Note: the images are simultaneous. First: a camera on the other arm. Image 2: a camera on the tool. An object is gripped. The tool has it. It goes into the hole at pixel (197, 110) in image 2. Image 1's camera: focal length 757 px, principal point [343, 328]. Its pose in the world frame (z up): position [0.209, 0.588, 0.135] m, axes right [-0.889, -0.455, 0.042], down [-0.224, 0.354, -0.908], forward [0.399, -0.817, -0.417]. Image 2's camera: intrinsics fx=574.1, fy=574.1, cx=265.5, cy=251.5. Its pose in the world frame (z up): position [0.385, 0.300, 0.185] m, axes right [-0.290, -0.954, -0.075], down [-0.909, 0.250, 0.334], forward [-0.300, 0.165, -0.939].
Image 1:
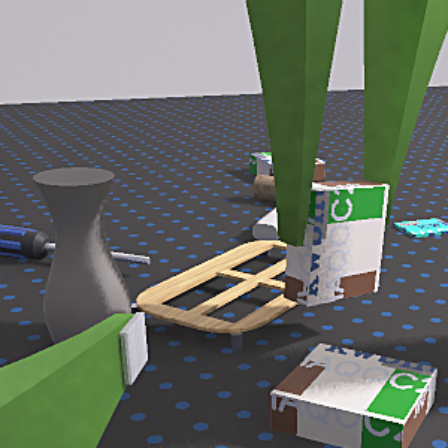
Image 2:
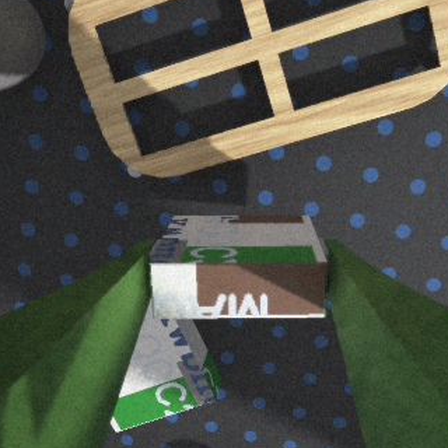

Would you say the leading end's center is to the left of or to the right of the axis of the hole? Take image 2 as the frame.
right
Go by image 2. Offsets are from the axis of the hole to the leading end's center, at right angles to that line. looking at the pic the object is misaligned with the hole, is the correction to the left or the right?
to the left
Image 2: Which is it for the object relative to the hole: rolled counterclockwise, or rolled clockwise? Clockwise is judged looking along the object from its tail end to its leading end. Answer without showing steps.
clockwise
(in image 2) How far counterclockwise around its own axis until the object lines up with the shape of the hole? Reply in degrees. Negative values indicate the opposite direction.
17
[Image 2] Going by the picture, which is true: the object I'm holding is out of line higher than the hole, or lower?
lower
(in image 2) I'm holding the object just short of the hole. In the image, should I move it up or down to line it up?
up
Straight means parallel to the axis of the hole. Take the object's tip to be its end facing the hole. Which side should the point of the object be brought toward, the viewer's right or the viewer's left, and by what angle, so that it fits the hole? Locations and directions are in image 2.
The viewer's right, 6°
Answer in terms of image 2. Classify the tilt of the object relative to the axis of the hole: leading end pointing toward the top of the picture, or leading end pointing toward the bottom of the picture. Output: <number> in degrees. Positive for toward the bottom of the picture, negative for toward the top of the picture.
2
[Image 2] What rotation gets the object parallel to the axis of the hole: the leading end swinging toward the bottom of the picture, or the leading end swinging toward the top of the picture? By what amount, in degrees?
up, 2°
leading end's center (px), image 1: [332, 295]
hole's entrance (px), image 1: [247, 301]
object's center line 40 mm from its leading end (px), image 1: [340, 196]
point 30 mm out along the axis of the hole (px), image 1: [246, 234]
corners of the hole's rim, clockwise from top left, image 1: [199, 314], [258, 281], [290, 289], [234, 323]
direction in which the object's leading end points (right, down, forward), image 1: [-0.09, 0.94, 0.33]
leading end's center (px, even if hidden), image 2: [242, 237]
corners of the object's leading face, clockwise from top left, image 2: [175, 216], [307, 216], [306, 256], [177, 257]
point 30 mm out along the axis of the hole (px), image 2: [175, 122]
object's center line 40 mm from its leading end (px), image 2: [239, 283]
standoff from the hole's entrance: 10.5 mm
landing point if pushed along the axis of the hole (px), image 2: [245, 226]
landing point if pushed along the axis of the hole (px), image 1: [331, 318]
